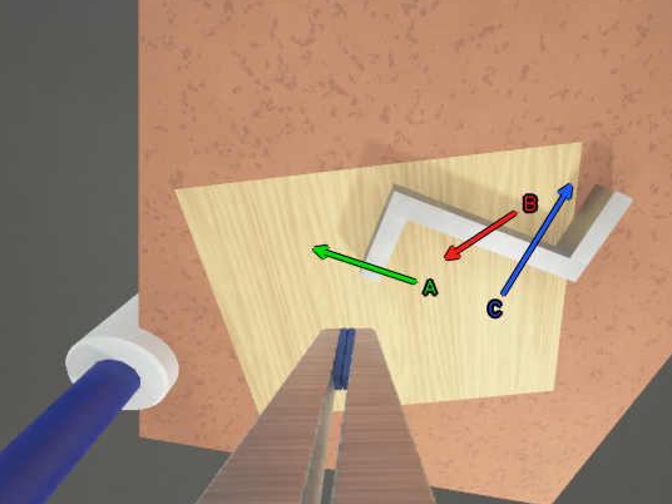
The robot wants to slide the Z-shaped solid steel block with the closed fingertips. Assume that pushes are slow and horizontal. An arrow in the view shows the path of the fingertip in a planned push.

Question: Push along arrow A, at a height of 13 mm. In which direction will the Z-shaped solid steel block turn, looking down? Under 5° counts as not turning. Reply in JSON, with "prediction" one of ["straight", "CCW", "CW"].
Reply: {"prediction": "CW"}
